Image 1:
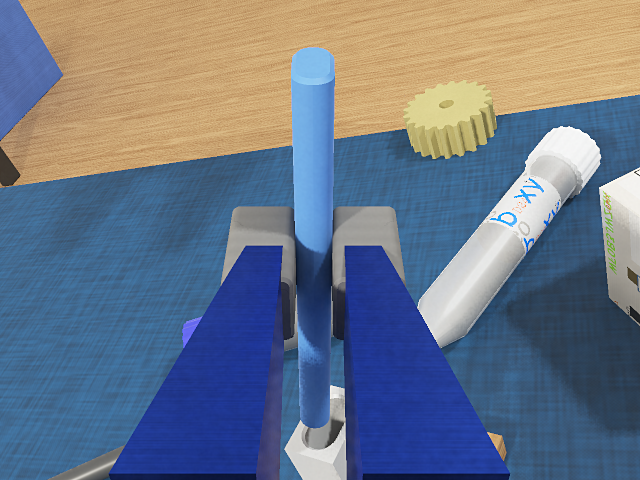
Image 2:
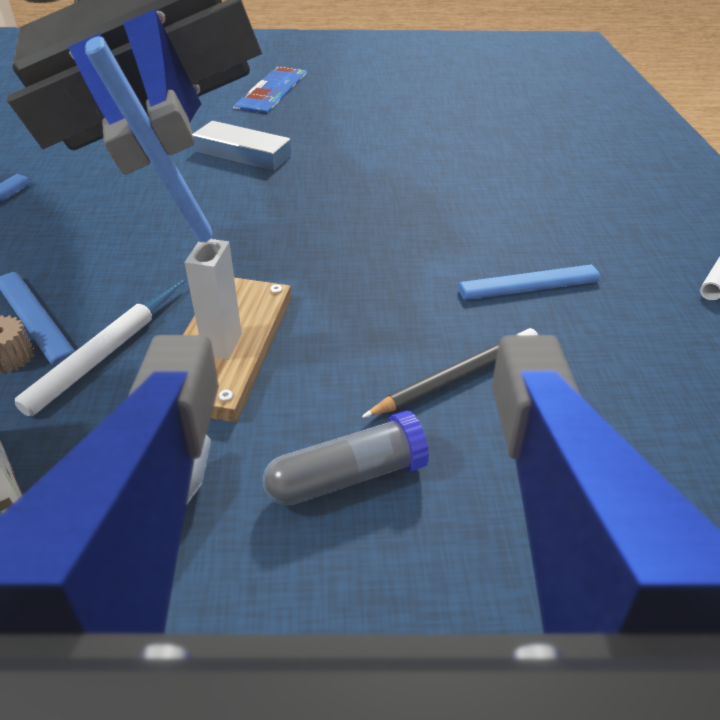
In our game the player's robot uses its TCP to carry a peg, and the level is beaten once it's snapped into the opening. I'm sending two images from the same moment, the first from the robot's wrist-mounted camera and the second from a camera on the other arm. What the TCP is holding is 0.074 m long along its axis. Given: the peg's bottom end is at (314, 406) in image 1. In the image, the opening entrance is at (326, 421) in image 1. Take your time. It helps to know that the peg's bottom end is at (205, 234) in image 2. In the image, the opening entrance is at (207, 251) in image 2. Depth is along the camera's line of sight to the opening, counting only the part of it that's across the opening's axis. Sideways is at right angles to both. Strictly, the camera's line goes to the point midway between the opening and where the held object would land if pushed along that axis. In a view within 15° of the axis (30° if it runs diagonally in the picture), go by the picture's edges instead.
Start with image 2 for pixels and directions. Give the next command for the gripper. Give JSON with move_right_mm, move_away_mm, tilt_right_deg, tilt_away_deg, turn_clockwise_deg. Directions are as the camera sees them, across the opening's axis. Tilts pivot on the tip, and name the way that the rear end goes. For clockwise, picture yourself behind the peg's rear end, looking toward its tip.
{"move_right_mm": -0.2, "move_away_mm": -1.3, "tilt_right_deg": 18, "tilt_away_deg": 2, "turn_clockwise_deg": 28}
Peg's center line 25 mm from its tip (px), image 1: (314, 319)
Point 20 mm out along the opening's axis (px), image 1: (295, 361)
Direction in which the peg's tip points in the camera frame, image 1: [0.00, 0.79, 0.62]
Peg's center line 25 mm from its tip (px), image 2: (173, 180)
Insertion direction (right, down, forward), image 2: [-0.02, 0.72, 0.69]
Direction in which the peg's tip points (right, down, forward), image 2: [0.27, 0.62, 0.74]
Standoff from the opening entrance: 6.9 mm
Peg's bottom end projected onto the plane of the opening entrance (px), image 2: (207, 249)
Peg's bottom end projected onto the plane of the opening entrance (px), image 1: (325, 426)
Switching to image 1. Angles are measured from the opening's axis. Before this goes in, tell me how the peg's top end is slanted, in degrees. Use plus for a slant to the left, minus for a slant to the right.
-17°
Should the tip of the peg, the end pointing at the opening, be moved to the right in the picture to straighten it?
Yes
